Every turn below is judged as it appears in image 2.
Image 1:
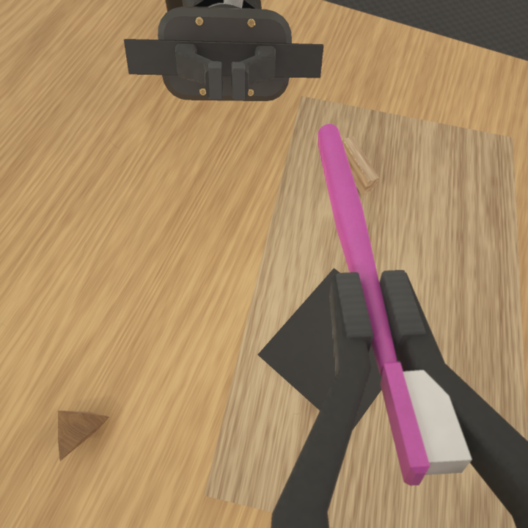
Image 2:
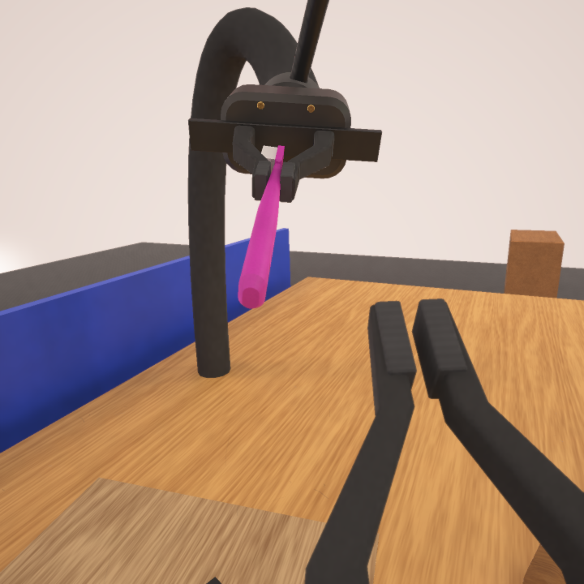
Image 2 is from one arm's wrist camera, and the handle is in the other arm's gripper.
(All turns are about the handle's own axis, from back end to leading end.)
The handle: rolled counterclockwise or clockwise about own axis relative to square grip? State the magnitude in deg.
4° clockwise
